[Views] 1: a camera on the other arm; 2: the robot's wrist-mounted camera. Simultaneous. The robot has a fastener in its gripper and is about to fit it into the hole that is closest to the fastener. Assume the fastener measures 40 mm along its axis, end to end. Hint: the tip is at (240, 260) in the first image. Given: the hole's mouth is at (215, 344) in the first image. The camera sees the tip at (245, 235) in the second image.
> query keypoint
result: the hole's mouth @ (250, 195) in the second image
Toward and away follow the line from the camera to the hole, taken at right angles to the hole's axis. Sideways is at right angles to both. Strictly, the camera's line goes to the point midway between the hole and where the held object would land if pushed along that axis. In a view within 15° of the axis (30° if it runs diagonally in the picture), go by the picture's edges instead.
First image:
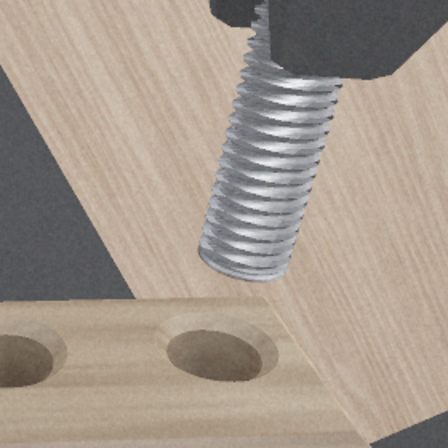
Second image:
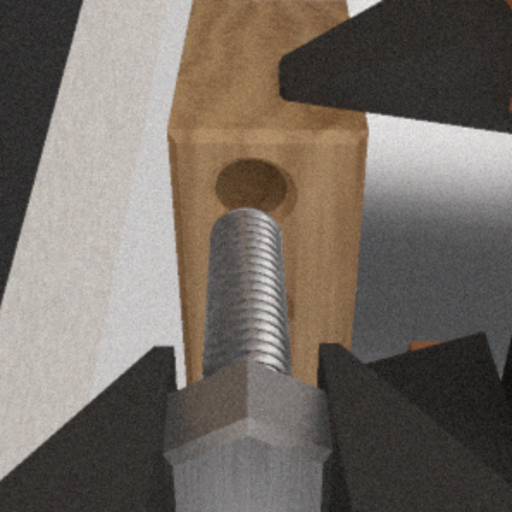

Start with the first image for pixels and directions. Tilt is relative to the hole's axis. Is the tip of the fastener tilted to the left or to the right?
The tip is tilted to the left.

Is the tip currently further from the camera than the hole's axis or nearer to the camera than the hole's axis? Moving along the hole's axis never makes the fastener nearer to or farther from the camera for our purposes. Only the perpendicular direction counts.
further

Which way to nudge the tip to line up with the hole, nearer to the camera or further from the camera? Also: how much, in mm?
nearer, 1.0 mm
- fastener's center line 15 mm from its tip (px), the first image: (274, 134)
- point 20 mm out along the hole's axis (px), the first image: (237, 187)
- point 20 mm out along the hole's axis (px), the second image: (246, 294)
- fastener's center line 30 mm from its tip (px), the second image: (247, 411)
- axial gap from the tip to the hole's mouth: 10.9 mm
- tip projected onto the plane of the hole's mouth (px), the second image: (247, 185)
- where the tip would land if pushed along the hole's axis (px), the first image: (228, 342)

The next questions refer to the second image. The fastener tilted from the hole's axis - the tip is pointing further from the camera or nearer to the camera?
further

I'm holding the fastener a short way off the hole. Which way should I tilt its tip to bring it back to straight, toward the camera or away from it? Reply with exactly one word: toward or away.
toward
